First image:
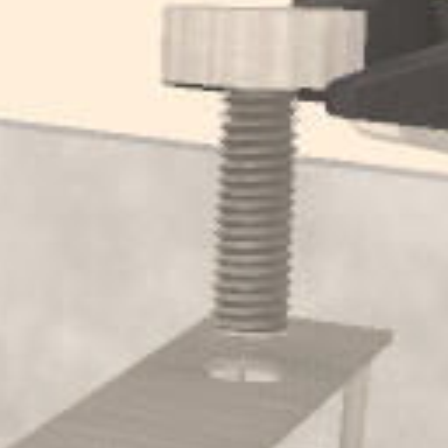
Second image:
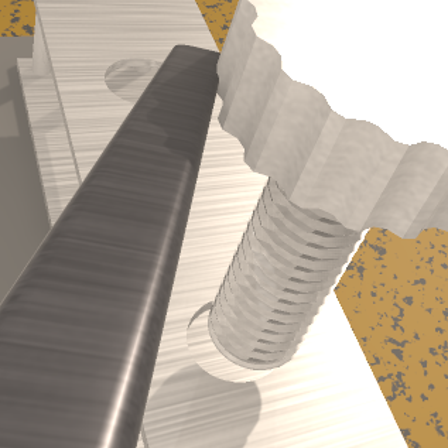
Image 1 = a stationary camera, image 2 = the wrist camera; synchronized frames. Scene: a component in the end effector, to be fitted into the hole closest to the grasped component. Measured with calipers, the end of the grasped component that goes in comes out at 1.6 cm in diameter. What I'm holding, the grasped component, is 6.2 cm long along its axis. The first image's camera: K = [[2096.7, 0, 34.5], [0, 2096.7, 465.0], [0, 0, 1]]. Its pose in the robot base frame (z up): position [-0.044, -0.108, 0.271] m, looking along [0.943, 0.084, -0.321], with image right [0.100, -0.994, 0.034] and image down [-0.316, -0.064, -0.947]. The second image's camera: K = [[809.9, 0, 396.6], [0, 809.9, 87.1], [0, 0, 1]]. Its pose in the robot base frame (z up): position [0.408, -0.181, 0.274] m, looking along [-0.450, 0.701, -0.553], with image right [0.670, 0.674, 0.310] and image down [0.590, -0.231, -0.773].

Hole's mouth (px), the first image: [244, 370]
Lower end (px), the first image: [249, 332]
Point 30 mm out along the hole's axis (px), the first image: [255, 219]
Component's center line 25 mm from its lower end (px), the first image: [255, 205]
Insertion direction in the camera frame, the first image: [-0.03, 0.95, 0.32]
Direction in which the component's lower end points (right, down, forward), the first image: [-0.02, 0.97, 0.23]
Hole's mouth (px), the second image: [237, 337]
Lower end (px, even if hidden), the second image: [254, 327]
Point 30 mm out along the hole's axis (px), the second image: [278, 214]
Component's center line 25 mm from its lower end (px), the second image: [304, 230]
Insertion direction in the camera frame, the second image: [-0.31, 0.77, 0.55]
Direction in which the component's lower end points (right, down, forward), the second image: [-0.38, 0.72, 0.58]
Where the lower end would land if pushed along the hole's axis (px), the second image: [246, 352]
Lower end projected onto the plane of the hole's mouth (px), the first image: [247, 365]

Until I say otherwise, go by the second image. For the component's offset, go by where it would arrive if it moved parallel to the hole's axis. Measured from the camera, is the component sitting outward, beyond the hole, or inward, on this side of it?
Inward

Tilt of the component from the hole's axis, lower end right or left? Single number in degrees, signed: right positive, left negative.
-5

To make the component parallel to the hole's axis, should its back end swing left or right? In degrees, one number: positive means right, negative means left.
-5

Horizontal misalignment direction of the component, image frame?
right

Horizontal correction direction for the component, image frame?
left

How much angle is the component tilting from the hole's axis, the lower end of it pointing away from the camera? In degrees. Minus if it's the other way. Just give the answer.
2

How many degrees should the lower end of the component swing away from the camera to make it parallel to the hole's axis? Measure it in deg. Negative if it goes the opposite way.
-2
